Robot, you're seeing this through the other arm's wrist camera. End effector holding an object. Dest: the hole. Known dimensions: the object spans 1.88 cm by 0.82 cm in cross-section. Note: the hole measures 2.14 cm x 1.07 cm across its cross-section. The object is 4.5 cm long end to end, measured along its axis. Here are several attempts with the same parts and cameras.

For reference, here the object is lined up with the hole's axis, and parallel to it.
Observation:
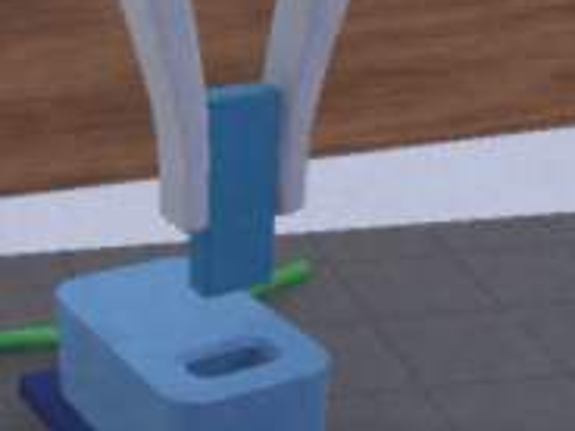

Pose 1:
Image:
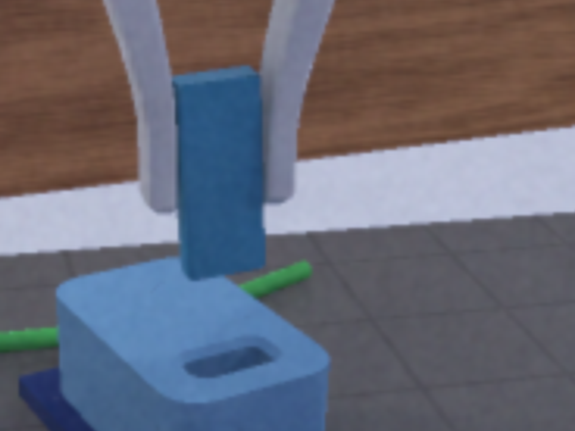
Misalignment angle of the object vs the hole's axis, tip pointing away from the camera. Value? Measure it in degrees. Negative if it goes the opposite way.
2
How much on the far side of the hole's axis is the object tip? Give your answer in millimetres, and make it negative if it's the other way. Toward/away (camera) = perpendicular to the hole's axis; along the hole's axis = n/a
2.5
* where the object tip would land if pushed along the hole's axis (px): (221, 351)

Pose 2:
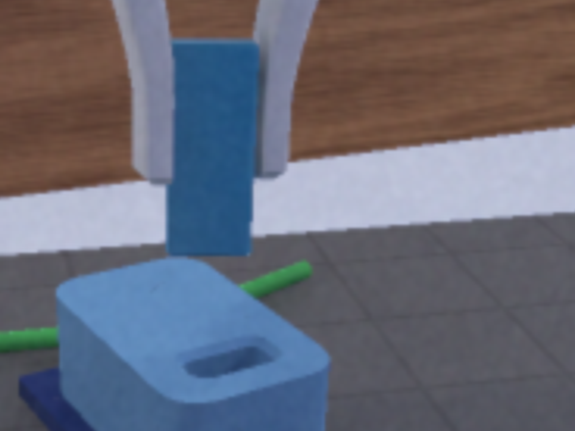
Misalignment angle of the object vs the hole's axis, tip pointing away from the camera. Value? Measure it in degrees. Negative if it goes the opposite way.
-6
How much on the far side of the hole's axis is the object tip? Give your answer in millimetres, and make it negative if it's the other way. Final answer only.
-3.5
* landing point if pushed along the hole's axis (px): (206, 362)

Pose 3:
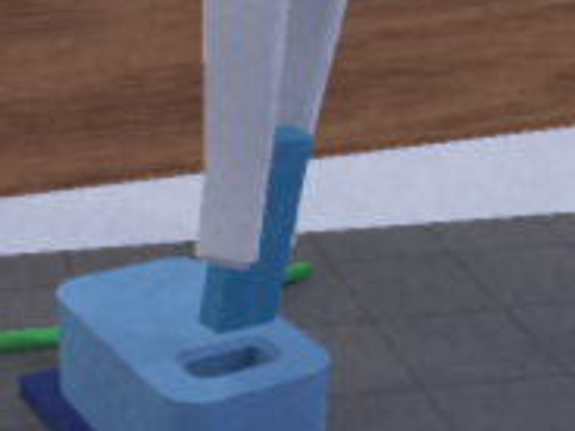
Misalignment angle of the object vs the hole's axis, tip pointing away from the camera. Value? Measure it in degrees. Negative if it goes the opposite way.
-2
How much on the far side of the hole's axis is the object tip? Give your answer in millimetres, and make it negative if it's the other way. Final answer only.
-2.2
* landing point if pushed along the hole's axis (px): (235, 360)
